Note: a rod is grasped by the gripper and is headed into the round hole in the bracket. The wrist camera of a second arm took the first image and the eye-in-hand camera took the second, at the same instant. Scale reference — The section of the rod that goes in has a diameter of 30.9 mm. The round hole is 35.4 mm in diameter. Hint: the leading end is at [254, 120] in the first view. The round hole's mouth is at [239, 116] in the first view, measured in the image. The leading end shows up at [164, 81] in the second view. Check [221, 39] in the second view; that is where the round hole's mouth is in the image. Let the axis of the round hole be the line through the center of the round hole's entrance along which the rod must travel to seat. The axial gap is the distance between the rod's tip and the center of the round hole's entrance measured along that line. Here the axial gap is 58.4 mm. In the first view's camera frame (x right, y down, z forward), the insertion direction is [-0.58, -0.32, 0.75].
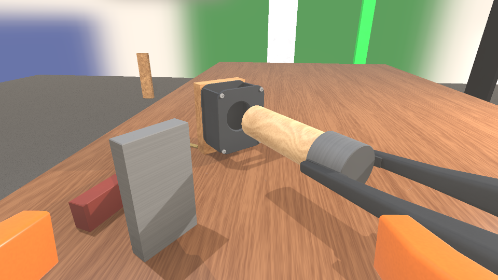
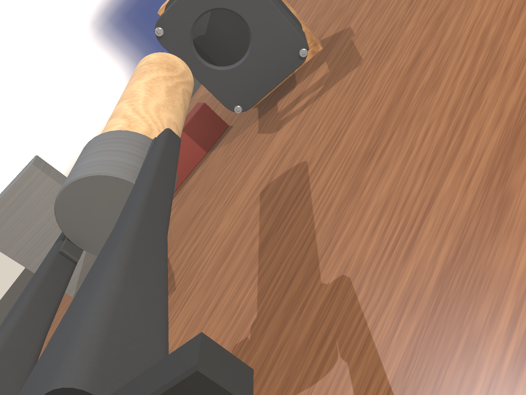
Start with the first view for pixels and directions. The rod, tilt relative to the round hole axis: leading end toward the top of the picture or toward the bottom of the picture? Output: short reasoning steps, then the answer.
Leading end at [254, 120]
50 mm back along its center line: [289, 137]
If it were straight, that would be at [290, 136]
The difference has a component of 1.7 px toward the bottom of the picture
At about 1.19 px/mm, that's 1.7 / 1.19 = 1.4 mm
Its tail end leans asin(1.4 / 50) = 2° that way, so its leading end points toward the top of the picture
Answer: up
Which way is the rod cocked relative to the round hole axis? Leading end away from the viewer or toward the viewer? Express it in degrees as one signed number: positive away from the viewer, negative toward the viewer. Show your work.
If it were straight, the rod would be seen about 42° from end-on
It's seen about 41° from end-on
Its tail end leans 42 - 41 = 1° toward the viewer, so its leading end points away from the viewer
Answer: 1
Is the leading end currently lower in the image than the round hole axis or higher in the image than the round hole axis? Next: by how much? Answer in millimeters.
higher, 2.3 mm
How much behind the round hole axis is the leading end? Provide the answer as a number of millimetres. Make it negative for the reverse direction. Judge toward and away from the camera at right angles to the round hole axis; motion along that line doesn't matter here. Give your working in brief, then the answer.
The first view: leading end at [254, 120], round hole at [239, 116]
The second view: leading end at [164, 81], round hole at [221, 39]
Let g be the gap along the axis, d the offset away from the first view's camera, and s the offset downward in the first view
s ≈ -2.3 mm
In the first view it looks 15.2 mm out along the axis: 0.62 g + 0.78 d = 15.2
In the second view it looks -25.3 mm across the axis (right is positive): 0.91 d + 0.42 s = -25.3
Solving: g = 58.2 mm, d = -26.7 mm
Answer: -26.7
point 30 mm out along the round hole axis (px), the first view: [254, 123]
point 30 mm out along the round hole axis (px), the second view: [218, 56]
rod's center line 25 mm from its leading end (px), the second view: [156, 102]
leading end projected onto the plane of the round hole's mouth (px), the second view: [178, 45]
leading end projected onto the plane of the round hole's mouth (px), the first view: [223, 107]
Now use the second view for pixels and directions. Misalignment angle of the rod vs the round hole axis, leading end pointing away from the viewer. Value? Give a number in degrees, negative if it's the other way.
-2
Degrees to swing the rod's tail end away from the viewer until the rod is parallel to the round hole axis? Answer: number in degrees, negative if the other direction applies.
-2
